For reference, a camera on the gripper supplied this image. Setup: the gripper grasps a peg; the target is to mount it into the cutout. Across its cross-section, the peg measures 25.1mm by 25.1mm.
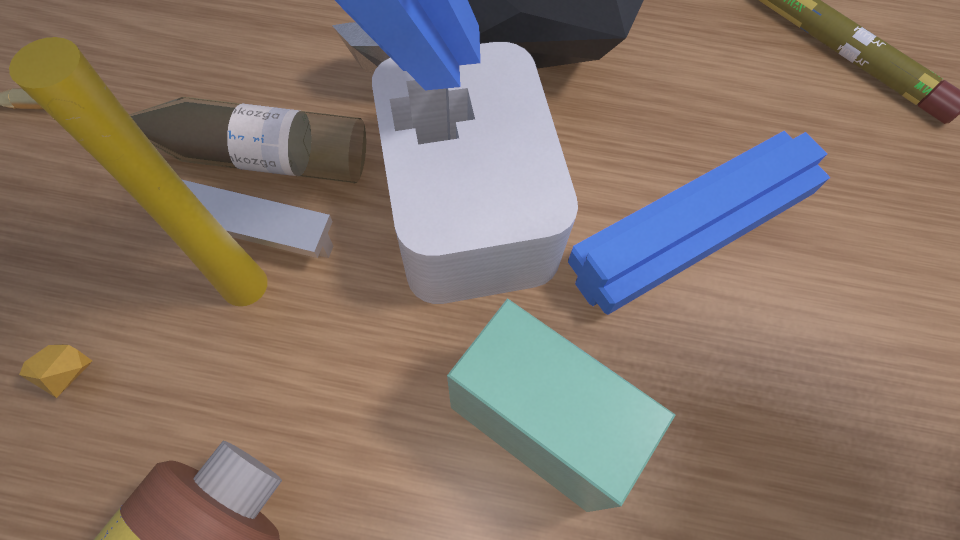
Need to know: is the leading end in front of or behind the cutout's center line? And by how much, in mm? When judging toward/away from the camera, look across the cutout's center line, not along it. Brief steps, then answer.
Leading end at [441, 50], cutout at [432, 109]
Gap along the axis ≈ 19.2 mm
Pushed straight in, it lands at [443, 91]
Its miss has a component of 16.9 px away from the viewer
Scale that way ≈ 2.3 px/mm
Offset = 16.9 / 2.3 = 7.3 mm
Final answer: 7.3 mm behind
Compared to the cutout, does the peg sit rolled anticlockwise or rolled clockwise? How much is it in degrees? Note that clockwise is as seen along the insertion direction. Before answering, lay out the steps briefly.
Across its leading end, its midline runs from [407, 53] to [476, 46]
Matched to the cutout, that would run from [408, 60] to [475, 39]
So it's rolled about 11° clockwise
Final answer: 11° clockwise
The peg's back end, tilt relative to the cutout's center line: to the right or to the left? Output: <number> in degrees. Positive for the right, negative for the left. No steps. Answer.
-13
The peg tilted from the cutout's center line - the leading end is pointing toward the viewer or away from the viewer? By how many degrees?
26° away
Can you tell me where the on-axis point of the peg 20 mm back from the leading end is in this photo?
[425, 26]
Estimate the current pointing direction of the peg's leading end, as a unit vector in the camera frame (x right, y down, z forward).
[0.16, -0.04, 0.99]
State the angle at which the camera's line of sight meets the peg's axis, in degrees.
23
